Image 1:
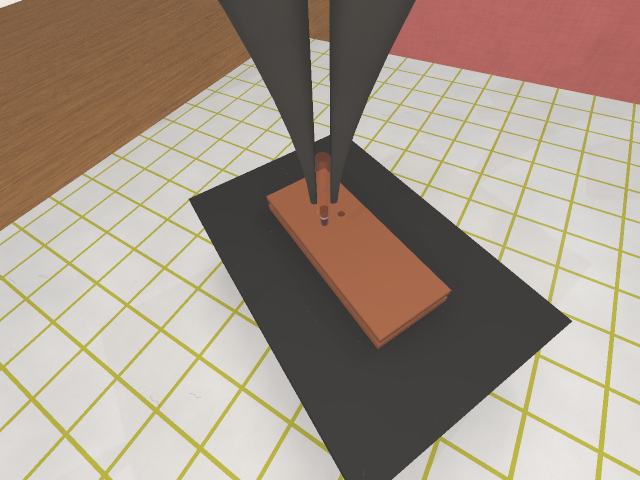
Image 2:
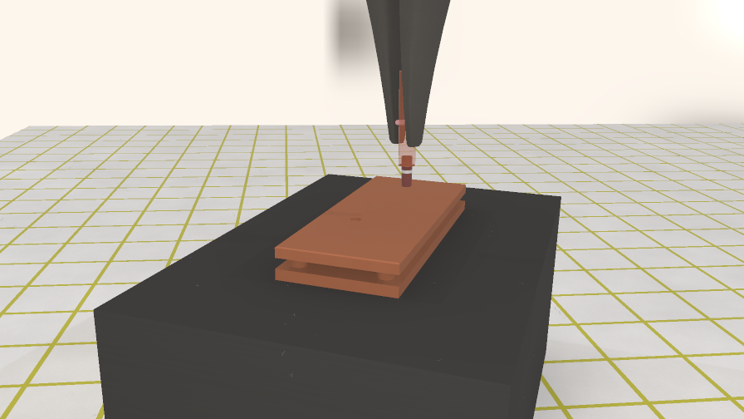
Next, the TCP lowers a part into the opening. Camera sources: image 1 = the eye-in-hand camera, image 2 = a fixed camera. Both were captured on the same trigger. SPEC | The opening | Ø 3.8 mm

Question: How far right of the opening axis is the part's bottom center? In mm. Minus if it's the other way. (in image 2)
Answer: 17

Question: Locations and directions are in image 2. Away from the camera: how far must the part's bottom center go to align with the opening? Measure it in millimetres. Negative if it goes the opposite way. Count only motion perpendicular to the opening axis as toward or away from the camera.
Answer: -3

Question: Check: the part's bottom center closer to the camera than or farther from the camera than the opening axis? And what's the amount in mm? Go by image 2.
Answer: 3 mm farther
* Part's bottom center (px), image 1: [324, 223]
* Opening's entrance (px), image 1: [341, 213]
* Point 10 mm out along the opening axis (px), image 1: [341, 200]
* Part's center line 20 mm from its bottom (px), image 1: [323, 191]
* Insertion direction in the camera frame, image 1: [0.06, 0.60, 0.80]
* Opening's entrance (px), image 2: [355, 219]
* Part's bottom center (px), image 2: [406, 185]
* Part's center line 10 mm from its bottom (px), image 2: [406, 156]
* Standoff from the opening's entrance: 11 mm
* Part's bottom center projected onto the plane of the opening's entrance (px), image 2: [405, 217]
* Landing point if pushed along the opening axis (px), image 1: [325, 237]

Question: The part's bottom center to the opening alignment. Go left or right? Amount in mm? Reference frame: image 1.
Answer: 8 mm right

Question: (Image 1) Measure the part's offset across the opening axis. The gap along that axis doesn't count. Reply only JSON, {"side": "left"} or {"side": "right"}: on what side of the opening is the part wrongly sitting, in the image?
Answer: {"side": "left"}
